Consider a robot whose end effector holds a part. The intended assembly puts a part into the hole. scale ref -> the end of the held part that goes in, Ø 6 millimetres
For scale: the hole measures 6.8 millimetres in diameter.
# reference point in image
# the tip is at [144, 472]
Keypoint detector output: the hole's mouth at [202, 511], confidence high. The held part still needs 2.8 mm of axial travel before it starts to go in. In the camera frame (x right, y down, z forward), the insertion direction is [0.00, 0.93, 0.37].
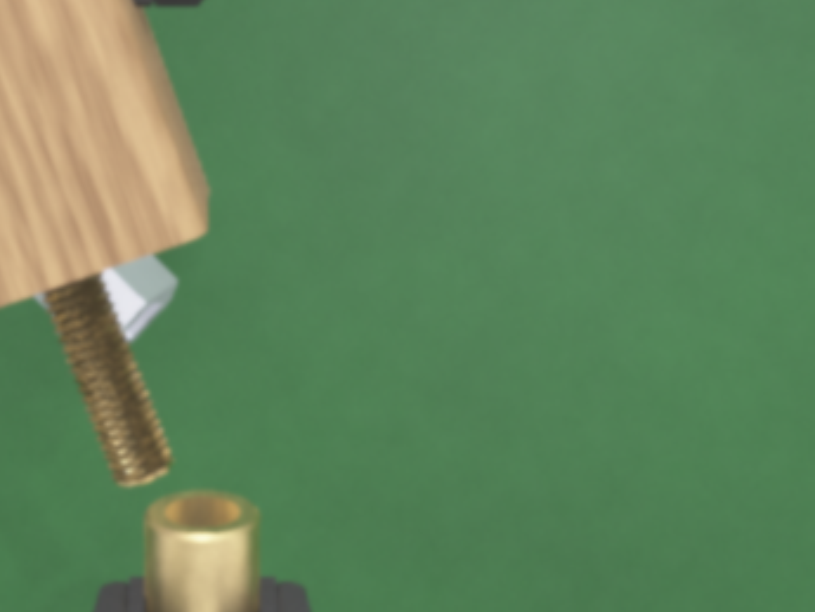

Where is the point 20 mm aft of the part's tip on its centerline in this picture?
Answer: [65, 268]

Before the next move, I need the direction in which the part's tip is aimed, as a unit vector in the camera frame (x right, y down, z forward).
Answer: [0.33, 0.89, 0.30]

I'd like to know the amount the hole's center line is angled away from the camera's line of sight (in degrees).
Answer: 66°

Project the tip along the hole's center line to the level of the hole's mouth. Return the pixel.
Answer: [145, 501]

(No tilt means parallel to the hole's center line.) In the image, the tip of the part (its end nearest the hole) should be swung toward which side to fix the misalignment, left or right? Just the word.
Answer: left

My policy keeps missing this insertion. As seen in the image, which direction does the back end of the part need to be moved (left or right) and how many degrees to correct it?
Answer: Right, 19 degrees

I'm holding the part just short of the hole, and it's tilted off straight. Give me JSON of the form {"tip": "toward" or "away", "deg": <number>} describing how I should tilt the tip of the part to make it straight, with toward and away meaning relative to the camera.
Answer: {"tip": "away", "deg": 3}

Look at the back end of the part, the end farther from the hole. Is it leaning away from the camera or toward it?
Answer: Away

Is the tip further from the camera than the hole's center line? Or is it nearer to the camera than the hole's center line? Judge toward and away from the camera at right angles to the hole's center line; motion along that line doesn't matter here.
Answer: Further

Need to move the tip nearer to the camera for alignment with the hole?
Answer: Yes

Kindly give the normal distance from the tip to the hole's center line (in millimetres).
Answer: 5.8 mm
